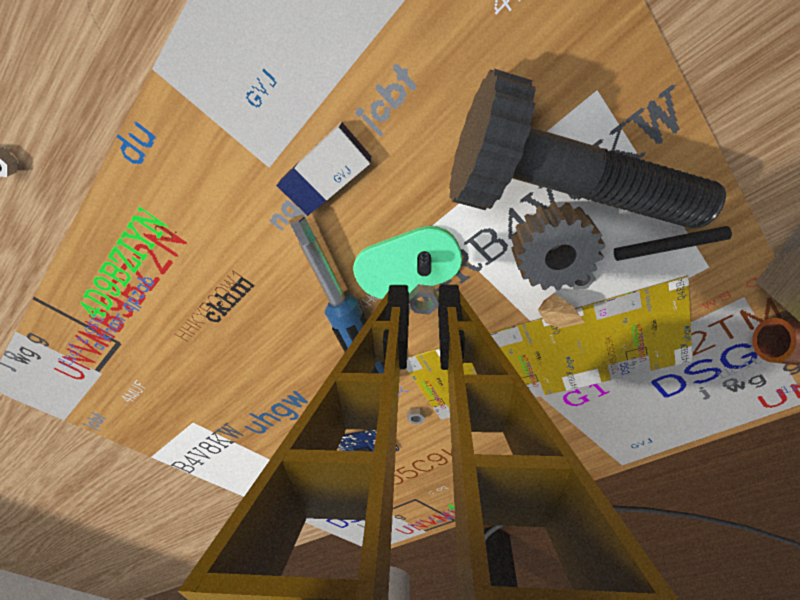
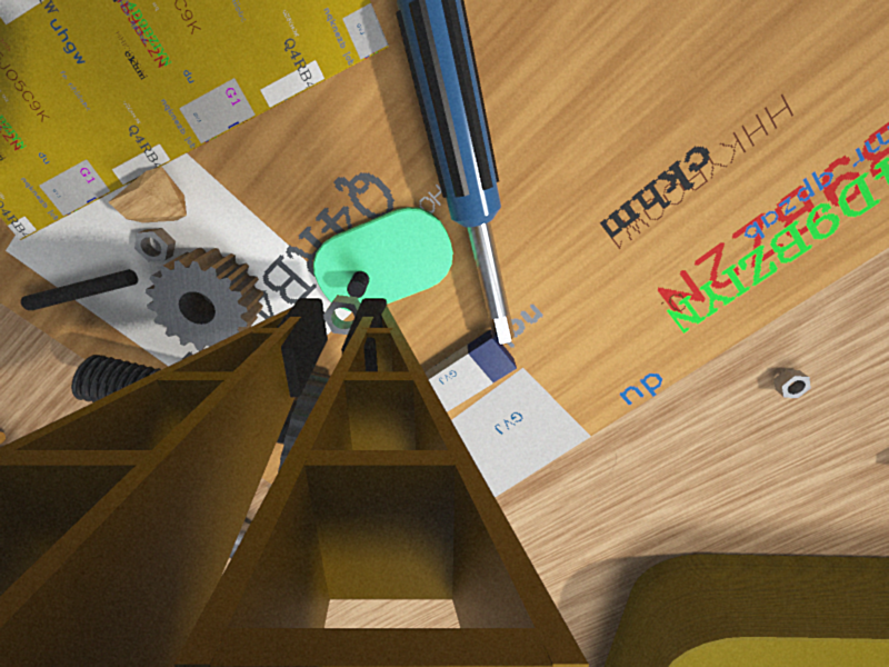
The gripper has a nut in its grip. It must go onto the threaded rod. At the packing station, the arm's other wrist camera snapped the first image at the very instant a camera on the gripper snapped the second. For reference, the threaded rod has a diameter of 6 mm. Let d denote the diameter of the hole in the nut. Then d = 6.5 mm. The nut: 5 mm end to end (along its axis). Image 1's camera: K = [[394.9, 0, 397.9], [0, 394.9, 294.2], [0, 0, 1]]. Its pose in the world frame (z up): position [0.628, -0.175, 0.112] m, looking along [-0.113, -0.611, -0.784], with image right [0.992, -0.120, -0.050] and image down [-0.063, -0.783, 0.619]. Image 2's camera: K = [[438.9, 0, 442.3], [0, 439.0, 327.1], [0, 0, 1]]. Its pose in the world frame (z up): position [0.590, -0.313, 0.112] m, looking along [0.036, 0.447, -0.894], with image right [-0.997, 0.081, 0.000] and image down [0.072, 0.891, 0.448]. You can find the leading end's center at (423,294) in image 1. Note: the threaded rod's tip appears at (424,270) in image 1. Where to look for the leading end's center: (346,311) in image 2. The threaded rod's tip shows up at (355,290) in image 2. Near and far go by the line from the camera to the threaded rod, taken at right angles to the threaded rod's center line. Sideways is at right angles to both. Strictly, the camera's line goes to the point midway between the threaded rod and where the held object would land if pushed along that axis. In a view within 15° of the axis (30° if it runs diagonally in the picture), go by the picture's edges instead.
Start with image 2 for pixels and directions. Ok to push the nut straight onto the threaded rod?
Yes. It's lined up and straight, so guide it straight on.
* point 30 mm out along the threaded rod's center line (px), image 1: (424,321)
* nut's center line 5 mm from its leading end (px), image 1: (423,303)
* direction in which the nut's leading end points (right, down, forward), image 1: [0.05, -0.62, 0.78]
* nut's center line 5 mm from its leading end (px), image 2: (343,318)
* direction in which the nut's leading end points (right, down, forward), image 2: [0.00, -0.45, 0.89]
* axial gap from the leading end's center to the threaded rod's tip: 15.5 mm
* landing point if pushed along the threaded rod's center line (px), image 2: (356,290)
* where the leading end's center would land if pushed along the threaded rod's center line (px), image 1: (423,270)
